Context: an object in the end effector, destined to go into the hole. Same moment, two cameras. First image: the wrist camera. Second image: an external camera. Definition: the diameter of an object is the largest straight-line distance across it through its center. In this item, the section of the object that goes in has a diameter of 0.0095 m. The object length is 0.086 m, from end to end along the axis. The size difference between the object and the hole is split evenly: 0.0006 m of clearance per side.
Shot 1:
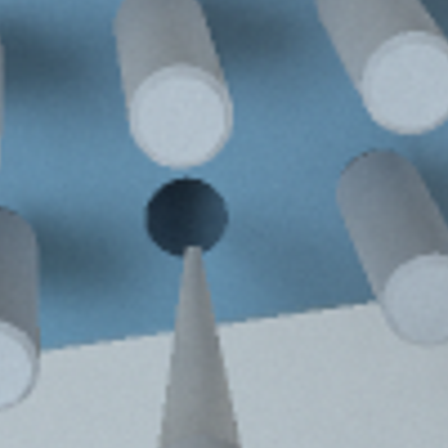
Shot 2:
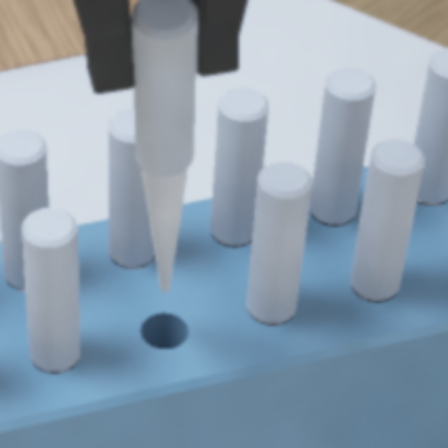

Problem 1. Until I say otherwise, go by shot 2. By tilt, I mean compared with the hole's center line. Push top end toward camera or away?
away
